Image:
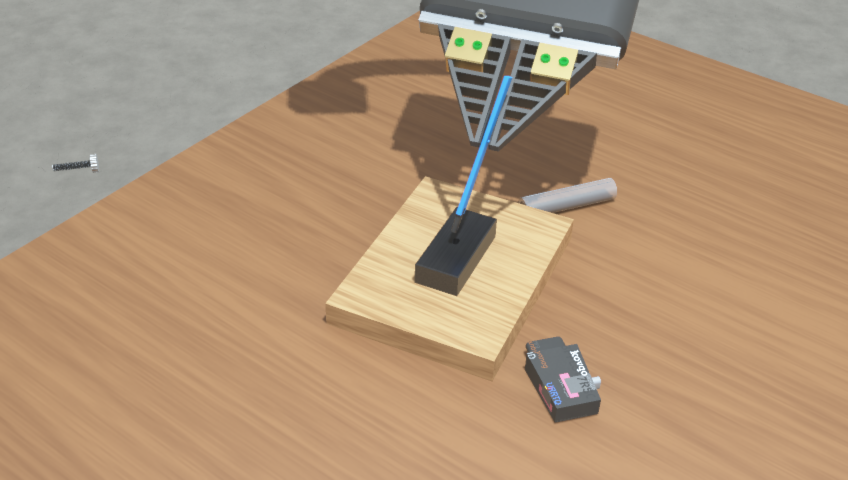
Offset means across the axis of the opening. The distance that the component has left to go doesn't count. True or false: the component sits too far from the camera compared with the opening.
False

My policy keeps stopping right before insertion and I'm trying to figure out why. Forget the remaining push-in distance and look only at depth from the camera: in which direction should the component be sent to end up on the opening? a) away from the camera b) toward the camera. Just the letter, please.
a

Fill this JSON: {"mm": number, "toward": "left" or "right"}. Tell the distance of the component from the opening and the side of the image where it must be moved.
{"mm": 1.1, "toward": "right"}

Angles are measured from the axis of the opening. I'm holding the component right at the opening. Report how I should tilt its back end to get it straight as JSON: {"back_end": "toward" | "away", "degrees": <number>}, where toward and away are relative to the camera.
{"back_end": "toward", "degrees": 22.7}

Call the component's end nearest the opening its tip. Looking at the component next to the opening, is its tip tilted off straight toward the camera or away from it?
Its tip is tilted off toward the camera.

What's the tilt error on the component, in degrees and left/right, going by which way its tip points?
15.9° left
